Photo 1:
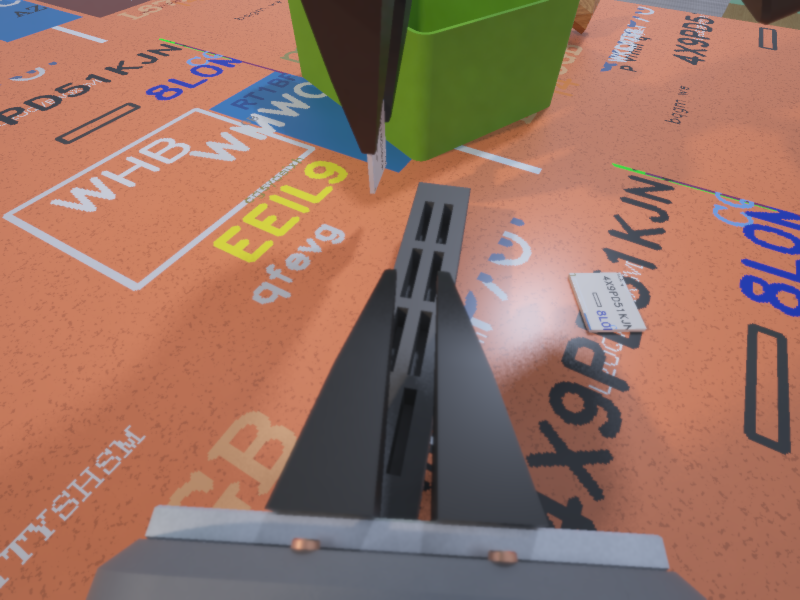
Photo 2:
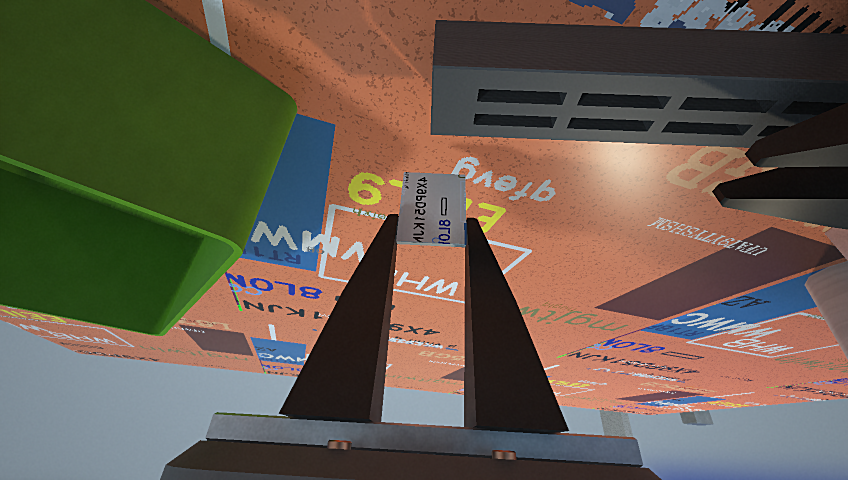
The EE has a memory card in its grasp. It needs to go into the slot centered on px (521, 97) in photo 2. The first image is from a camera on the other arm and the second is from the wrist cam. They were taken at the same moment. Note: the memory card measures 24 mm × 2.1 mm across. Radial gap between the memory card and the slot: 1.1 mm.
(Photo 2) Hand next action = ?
Shift the memory card 30.1 mm right and 31.2 mm closer to the camera. Then guide it straight in.
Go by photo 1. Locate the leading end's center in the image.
(378, 178)
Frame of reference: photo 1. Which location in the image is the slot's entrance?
(445, 223)
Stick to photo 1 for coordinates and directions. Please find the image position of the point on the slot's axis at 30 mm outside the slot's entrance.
(451, 161)
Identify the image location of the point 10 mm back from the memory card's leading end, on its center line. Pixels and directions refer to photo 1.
(377, 159)
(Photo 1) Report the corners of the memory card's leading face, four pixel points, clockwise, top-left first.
(382, 164), (386, 164), (374, 194), (370, 193)
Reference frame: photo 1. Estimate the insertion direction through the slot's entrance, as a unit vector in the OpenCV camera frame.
[-0.01, 0.62, 0.78]
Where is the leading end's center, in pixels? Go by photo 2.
(434, 174)
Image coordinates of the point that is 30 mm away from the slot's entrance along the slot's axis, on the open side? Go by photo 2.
(532, 170)
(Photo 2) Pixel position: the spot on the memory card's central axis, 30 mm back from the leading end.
(431, 239)
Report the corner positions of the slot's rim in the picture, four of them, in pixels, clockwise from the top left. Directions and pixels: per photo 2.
(478, 89), (567, 92), (562, 104), (476, 101)
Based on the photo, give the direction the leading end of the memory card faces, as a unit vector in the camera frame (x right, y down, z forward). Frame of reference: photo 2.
[0.05, -0.85, 0.53]
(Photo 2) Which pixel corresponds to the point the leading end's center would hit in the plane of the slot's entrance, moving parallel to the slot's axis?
(434, 174)
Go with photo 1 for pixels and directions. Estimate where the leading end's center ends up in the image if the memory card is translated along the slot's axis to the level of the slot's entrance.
(378, 178)
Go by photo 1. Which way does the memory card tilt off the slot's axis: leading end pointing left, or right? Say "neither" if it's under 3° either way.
neither
